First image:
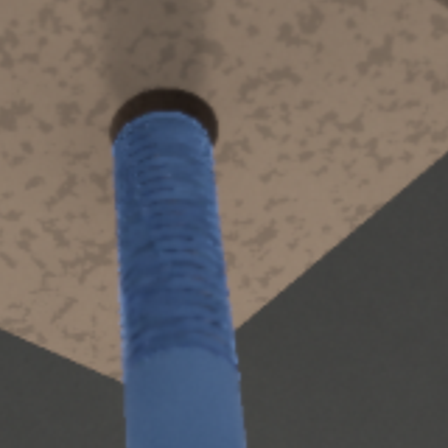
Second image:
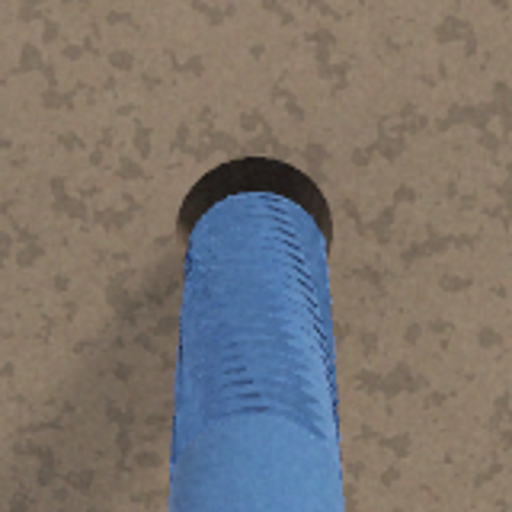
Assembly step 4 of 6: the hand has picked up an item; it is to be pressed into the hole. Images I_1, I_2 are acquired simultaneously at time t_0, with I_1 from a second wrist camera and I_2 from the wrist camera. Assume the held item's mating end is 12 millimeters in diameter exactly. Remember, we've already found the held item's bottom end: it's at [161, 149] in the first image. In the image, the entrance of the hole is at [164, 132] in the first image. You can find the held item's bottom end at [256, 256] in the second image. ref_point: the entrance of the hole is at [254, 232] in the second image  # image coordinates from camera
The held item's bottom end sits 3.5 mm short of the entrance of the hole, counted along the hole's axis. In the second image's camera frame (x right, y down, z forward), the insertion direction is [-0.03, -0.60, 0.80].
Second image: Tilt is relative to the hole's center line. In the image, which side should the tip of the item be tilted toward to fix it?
Left
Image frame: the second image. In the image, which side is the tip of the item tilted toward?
Right
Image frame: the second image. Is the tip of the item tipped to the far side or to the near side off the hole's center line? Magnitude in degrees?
Near side, 0.4°
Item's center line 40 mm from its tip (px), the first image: [183, 410]
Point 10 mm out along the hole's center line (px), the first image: [167, 189]
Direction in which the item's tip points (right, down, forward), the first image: [-0.03, -0.80, 0.60]
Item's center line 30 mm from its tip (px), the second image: [256, 439]
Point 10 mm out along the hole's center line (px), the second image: [258, 283]
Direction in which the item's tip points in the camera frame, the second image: [0.00, -0.60, 0.80]
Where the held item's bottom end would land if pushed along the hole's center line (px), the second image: [254, 239]
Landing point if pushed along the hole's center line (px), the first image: [160, 129]
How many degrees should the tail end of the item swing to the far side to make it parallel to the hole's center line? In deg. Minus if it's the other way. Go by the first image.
+1.4
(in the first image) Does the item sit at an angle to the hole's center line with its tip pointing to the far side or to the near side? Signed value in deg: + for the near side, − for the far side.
-1.4
